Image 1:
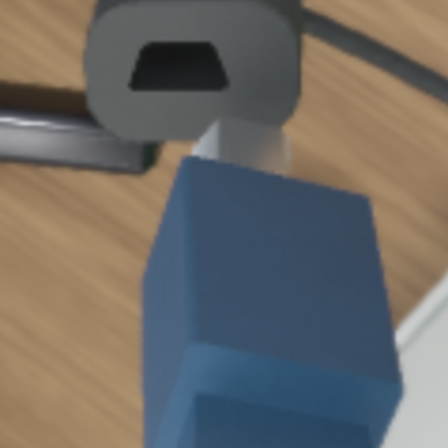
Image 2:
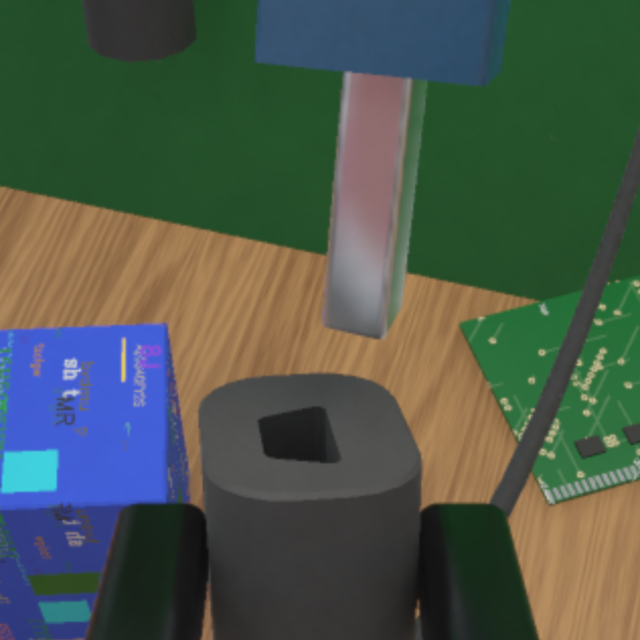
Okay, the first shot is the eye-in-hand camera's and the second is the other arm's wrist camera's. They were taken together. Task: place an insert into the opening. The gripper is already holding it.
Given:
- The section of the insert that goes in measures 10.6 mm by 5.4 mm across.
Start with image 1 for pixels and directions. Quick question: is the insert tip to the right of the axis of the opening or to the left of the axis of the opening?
right

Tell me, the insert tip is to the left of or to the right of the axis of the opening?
right
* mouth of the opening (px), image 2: (297, 435)
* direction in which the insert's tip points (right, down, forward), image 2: [-0.08, 0.88, 0.46]
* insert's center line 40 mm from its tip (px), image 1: (266, 375)

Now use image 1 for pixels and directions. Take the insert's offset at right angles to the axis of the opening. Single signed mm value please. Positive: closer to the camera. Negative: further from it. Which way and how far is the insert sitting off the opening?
-5.2

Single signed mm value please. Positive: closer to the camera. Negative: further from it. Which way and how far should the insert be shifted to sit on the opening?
5.2
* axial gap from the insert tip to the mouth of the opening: 6.4 mm
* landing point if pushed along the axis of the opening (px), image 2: (360, 394)
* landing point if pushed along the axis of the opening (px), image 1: (247, 117)

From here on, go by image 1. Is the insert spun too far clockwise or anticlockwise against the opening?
clockwise

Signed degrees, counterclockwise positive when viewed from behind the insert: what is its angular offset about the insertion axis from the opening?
-18.0

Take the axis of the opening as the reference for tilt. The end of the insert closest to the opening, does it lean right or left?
It leans left.

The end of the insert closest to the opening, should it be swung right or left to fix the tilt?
It should be swung right.
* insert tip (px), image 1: (245, 142)
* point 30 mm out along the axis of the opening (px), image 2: (288, 10)
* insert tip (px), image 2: (360, 320)
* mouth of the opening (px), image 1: (178, 66)
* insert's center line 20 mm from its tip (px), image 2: (388, 49)

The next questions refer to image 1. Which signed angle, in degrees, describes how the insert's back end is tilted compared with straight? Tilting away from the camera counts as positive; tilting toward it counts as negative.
+5.4°

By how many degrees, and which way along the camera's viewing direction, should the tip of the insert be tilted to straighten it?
5.4° away from the camera

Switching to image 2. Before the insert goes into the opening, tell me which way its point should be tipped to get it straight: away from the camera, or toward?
Away

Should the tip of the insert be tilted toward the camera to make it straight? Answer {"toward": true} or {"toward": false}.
{"toward": false}

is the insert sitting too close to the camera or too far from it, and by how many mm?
too far from the camera, 8.0 mm

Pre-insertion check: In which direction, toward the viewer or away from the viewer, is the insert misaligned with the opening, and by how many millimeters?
Away from the viewer, 8.0 mm
